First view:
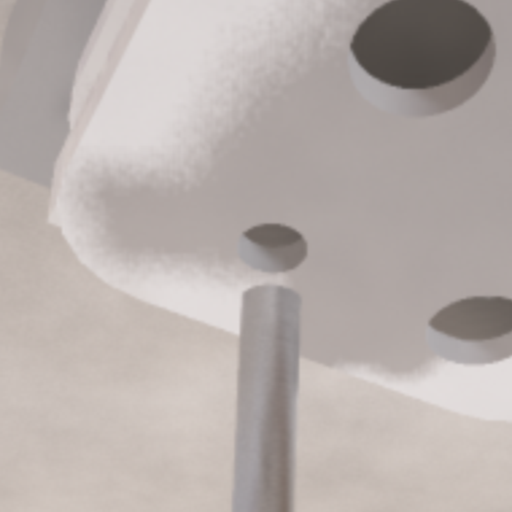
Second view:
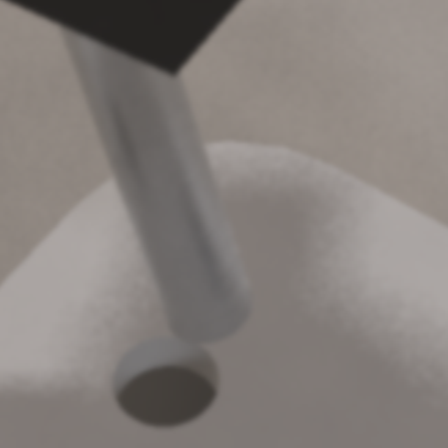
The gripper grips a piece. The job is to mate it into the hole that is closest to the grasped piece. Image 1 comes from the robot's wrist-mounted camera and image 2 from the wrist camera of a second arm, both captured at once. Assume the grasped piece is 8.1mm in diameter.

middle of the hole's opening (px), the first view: (272, 249)
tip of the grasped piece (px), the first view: (271, 299)
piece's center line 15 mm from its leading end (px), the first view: (267, 404)
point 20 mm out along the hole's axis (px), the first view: (268, 365)
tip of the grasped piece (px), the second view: (209, 306)
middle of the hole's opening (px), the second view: (166, 381)
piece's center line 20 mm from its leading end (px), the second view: (159, 161)
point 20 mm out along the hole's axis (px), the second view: (159, 250)
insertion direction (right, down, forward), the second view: [-0.03, 0.73, 0.68]
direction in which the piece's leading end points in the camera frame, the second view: [0.16, 0.74, 0.66]
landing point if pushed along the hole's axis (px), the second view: (211, 386)
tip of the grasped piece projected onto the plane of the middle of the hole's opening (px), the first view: (273, 227)
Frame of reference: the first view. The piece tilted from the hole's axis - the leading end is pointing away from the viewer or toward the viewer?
toward
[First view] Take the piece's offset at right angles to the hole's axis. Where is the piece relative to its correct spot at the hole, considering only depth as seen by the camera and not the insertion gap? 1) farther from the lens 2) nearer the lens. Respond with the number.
2
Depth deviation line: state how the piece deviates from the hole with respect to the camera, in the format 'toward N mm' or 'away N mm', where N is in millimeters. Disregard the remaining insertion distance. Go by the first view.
toward 4 mm
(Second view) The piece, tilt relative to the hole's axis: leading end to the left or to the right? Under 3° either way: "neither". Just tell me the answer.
right
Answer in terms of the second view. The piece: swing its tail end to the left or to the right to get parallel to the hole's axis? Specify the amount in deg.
11.1° right
